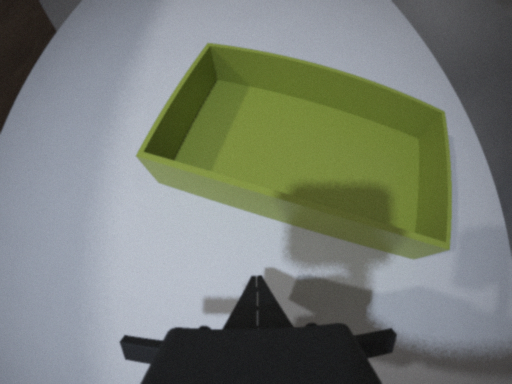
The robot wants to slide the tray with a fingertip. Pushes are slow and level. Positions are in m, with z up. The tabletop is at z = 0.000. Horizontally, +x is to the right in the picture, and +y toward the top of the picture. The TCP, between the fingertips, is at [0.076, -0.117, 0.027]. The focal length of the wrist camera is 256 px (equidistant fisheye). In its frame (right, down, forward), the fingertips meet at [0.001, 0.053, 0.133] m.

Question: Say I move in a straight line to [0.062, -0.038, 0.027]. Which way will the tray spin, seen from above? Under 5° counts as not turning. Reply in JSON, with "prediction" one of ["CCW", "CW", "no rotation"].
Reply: {"prediction": "CW"}
